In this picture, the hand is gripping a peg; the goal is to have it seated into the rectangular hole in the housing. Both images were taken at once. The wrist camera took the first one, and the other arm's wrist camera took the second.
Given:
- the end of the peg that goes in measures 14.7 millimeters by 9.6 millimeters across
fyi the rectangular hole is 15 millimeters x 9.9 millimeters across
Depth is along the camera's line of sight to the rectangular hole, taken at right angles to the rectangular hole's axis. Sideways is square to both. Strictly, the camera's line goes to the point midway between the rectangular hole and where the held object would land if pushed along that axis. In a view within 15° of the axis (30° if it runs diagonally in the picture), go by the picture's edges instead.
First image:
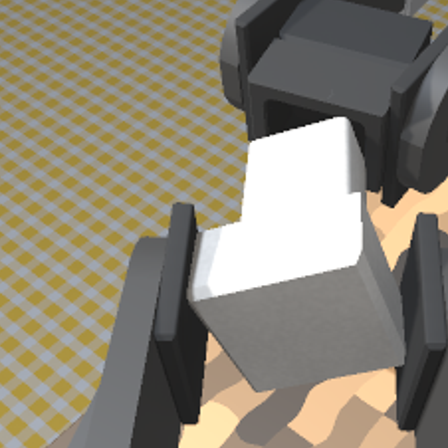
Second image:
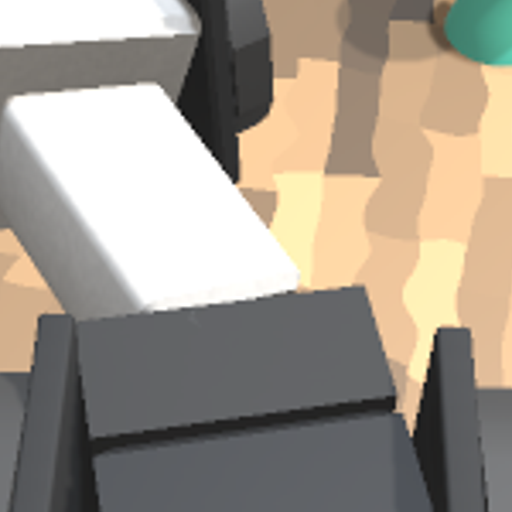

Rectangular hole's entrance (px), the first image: [314, 139]
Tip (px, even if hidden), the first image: [307, 151]
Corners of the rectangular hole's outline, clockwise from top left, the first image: [264, 99], [365, 125], [362, 178], [269, 152]
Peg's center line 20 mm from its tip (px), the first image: [304, 252]
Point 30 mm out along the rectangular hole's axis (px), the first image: [223, 295]
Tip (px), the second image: [214, 338]
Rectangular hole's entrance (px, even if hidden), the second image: [220, 366]
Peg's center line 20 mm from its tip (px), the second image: [88, 159]
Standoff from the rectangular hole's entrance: 2.6 mm
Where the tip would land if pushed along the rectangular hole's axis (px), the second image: [220, 366]
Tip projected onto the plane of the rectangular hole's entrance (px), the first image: [314, 139]
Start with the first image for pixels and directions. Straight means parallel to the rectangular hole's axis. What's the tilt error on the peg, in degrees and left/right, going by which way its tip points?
17° left
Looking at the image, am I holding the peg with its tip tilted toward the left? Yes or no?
Yes
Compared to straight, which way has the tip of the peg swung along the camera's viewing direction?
Away from the camera
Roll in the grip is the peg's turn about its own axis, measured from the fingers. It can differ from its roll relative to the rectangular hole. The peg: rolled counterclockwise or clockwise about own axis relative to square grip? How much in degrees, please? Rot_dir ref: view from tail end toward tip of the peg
21° counterclockwise
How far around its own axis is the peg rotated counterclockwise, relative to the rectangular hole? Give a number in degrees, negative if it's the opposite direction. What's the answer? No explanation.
+20
